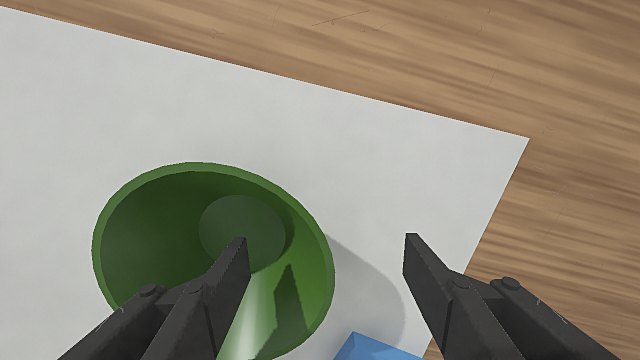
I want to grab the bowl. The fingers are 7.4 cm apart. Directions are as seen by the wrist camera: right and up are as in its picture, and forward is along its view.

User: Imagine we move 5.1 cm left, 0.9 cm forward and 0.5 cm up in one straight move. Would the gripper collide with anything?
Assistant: Yes

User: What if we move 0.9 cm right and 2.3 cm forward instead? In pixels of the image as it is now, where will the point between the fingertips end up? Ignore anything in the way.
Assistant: [340, 243]

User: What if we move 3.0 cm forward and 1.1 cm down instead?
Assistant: [324, 257]

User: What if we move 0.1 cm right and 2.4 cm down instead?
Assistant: [328, 305]
